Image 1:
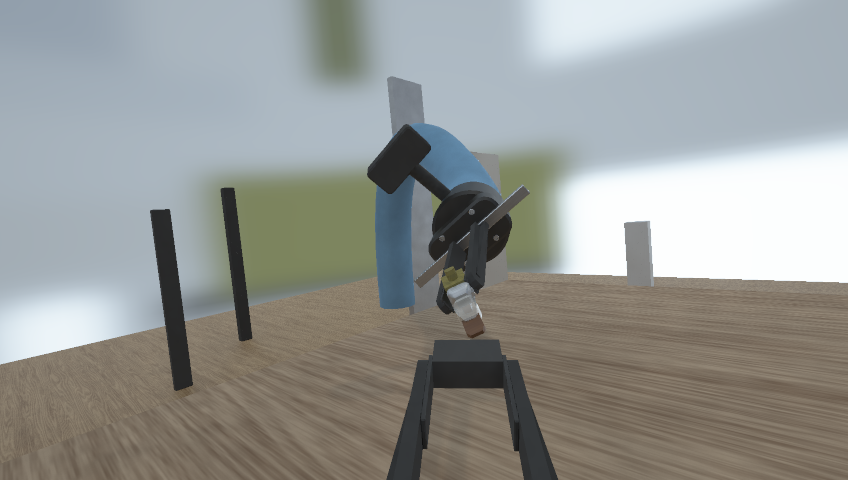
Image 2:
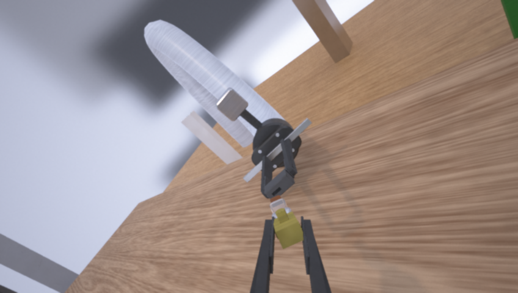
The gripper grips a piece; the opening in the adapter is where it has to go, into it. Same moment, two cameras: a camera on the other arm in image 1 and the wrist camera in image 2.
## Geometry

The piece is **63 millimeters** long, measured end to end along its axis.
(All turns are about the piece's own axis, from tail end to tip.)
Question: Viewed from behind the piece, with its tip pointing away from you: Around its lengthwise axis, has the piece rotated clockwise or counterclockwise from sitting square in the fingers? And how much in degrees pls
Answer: counterclockwise, 21 deg
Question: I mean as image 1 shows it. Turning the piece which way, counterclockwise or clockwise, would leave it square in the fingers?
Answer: counterclockwise
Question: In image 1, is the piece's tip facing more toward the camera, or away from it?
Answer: toward
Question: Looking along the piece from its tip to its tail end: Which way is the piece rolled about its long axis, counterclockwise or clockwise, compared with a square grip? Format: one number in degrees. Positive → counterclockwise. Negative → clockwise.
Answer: -21
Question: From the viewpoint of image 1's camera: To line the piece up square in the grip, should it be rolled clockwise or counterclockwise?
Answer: counterclockwise
